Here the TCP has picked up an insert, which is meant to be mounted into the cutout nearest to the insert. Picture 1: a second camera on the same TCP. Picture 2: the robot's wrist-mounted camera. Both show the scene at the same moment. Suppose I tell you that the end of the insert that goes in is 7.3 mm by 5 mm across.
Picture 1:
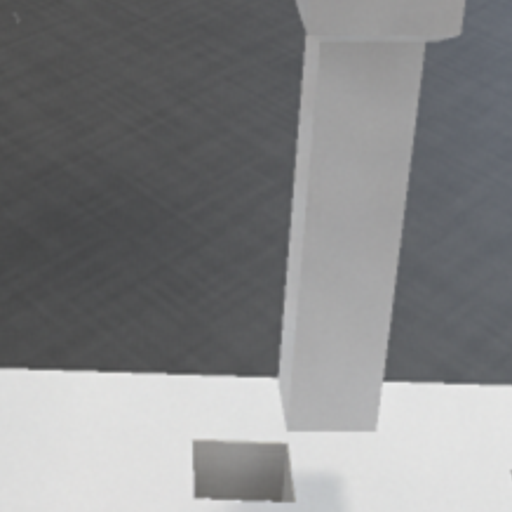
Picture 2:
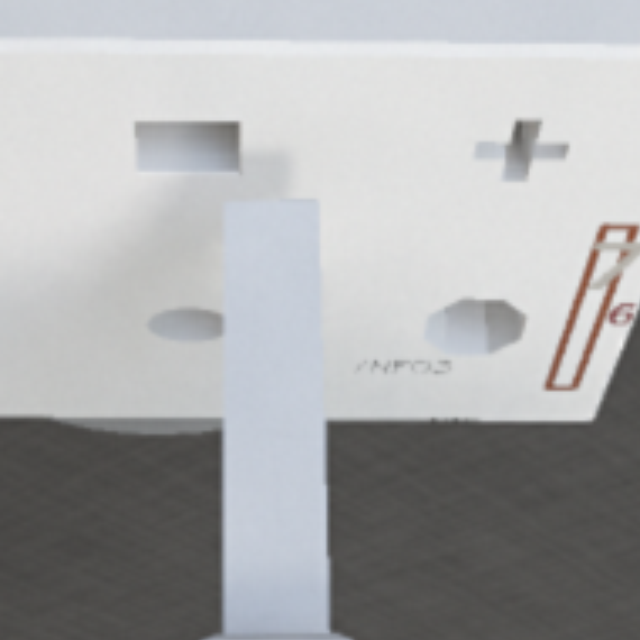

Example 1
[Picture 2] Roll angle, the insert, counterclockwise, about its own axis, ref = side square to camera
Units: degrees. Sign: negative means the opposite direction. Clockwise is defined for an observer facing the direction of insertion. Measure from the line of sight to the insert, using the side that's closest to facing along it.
0
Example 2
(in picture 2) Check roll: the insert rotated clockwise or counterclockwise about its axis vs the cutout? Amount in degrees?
Counterclockwise, 3°
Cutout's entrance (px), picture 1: [241, 469]
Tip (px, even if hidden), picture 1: [325, 411]
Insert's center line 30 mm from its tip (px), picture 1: [357, 100]
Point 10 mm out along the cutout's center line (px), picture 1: [247, 380]
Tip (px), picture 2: [271, 216]
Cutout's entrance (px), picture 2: [188, 148]
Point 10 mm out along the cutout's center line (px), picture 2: [186, 253]
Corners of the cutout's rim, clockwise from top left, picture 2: [134, 121], [240, 122], [239, 173], [137, 172]
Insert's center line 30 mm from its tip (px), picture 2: [275, 563]
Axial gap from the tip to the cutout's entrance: 6.6 mm
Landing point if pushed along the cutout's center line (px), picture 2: [271, 147]
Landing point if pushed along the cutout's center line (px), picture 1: [319, 470]
